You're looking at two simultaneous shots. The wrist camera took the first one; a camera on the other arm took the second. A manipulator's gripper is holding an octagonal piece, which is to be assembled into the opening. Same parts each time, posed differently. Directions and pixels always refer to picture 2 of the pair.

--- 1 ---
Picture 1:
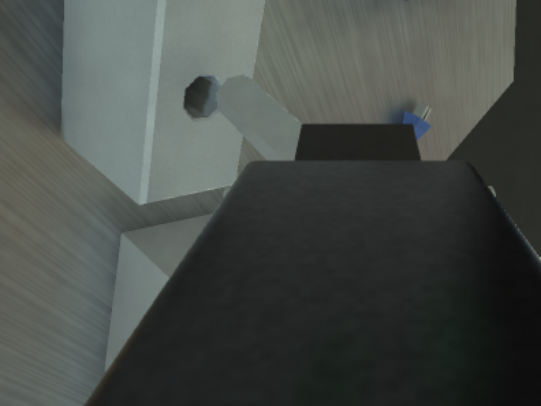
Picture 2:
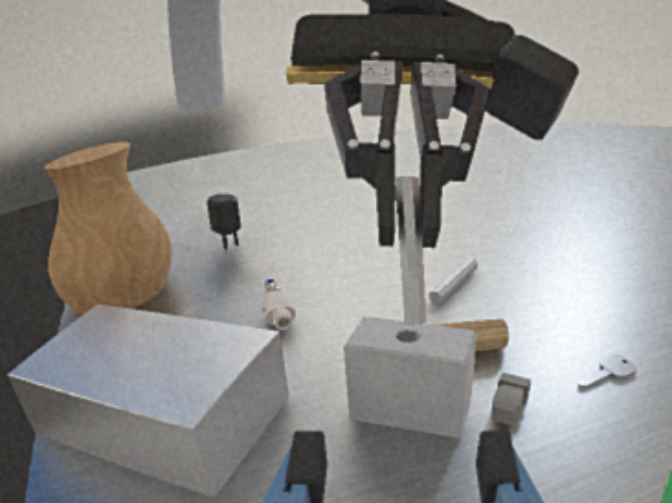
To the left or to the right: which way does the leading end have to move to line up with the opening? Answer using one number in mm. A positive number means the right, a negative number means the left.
-3.6
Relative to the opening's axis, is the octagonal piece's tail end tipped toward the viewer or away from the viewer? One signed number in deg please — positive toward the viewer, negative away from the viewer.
-11
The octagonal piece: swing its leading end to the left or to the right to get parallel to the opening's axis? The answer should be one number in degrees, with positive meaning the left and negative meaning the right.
3
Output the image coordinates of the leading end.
(415, 322)
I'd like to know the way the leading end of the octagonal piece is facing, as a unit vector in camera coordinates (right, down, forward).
[0.07, 0.90, 0.42]
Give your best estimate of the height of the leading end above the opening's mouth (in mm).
9.7 mm

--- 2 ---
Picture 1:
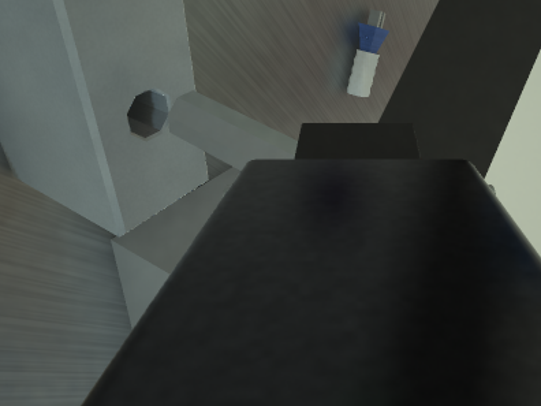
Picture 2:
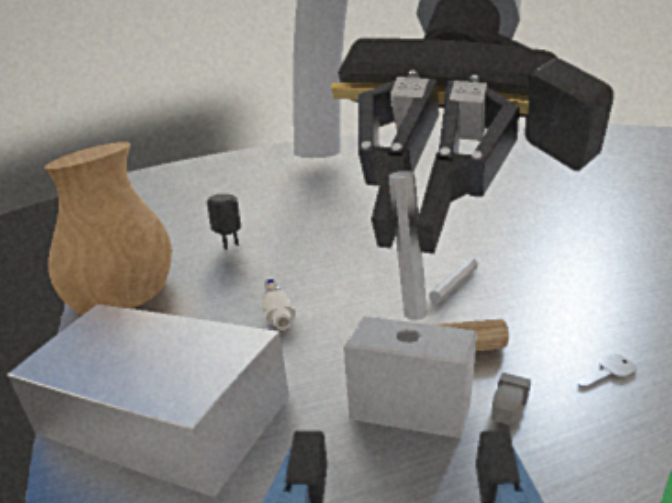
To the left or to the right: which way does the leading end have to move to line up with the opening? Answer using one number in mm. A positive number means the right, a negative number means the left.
-3.8
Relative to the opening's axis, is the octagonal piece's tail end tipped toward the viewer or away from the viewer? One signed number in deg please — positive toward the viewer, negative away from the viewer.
-2
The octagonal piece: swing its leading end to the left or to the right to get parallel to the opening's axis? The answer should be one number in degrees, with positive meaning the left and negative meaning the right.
5
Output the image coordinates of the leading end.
(415, 315)
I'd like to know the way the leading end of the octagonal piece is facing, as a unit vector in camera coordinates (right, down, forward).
[0.10, 0.82, 0.56]
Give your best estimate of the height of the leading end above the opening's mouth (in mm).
12.5 mm

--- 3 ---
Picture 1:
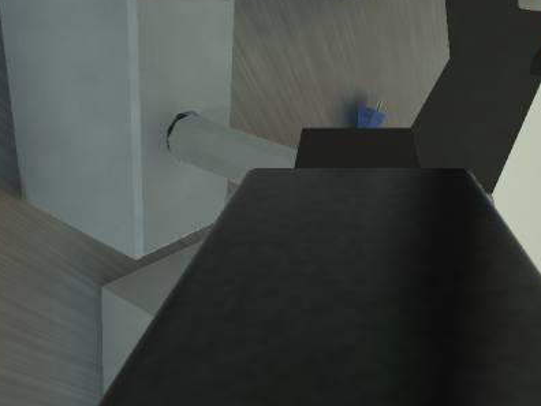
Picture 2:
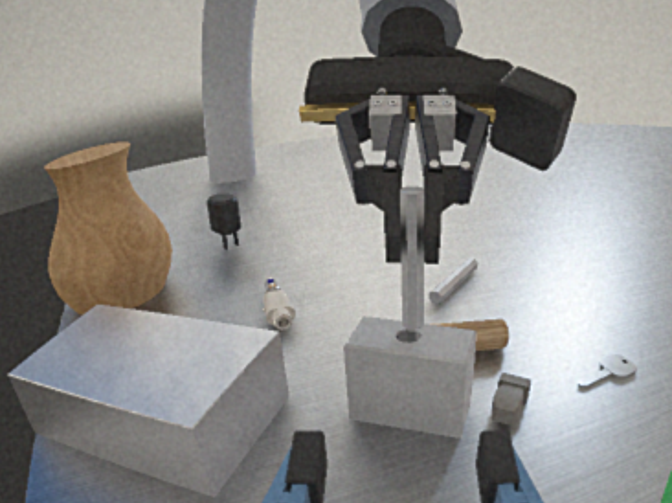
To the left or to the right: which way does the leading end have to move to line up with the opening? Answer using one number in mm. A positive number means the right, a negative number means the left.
-2.4
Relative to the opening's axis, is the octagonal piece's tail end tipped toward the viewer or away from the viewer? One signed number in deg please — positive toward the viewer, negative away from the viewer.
-1
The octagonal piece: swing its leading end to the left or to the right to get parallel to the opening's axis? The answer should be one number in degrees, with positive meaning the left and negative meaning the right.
0
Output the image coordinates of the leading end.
(413, 324)
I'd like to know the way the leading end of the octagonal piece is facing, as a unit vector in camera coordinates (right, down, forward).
[0.02, 0.81, 0.58]
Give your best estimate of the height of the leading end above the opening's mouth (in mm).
4.1 mm

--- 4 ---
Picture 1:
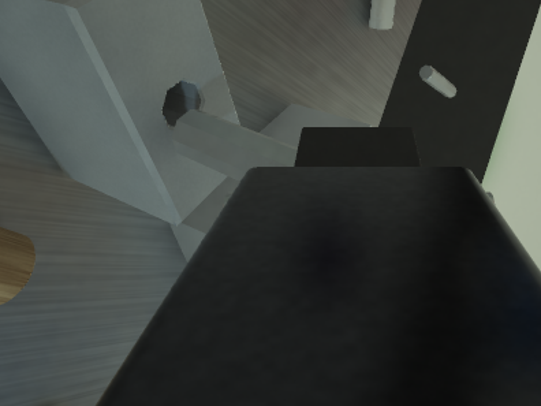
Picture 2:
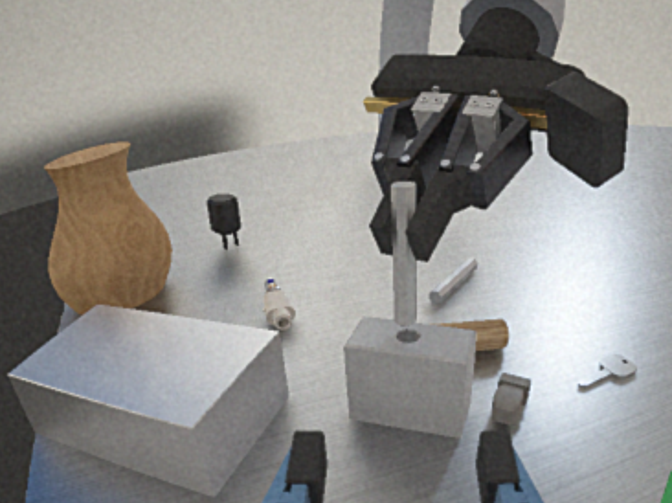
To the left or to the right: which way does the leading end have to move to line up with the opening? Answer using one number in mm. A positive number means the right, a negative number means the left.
1.4
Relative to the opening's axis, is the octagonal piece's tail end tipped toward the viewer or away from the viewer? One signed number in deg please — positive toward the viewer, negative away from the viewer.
-3
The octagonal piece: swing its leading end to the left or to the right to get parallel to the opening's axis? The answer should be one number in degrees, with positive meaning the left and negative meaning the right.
0
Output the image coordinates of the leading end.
(405, 321)
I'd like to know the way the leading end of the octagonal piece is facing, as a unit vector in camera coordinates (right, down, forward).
[0.02, 0.84, 0.54]
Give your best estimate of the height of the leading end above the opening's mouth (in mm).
5.4 mm
